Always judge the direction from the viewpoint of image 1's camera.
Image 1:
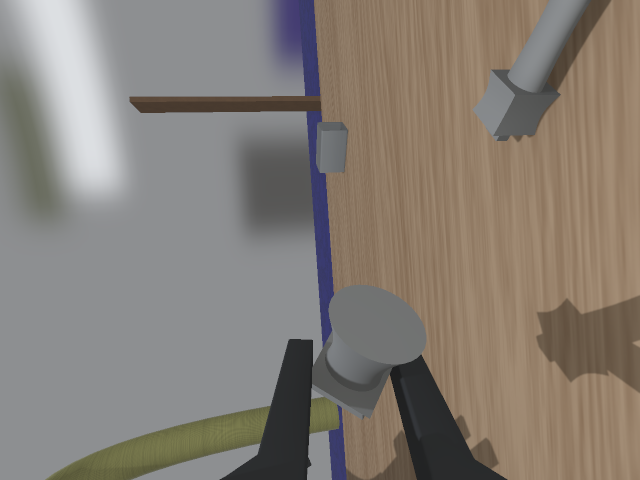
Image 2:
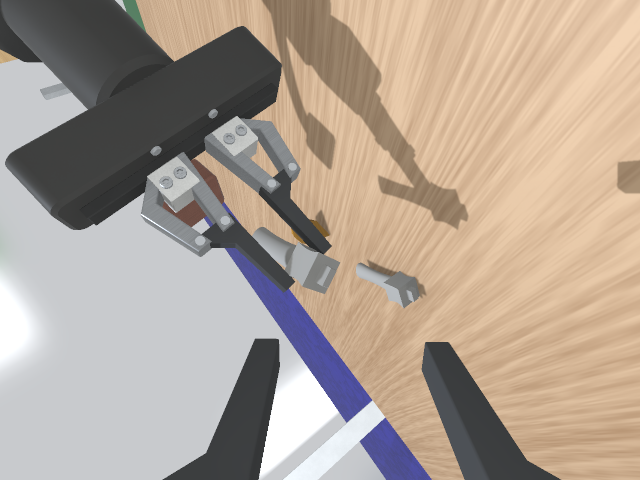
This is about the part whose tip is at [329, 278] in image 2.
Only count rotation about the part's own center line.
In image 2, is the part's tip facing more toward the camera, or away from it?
Toward
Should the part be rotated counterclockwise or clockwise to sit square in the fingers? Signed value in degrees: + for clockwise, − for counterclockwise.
-28.2
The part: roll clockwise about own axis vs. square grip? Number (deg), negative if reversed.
28.2
